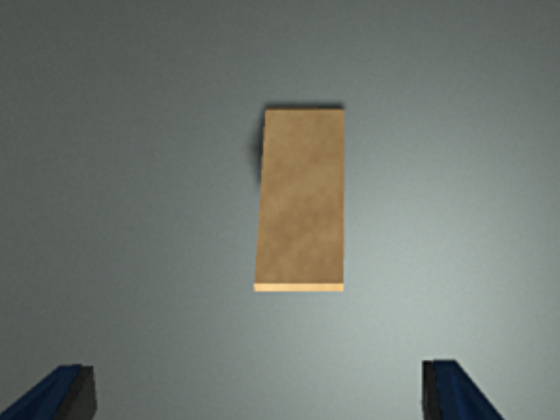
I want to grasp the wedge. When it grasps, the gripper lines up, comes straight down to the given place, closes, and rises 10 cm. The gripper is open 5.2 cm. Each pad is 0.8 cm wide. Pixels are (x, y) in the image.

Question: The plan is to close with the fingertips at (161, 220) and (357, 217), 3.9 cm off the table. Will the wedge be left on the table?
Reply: Yes
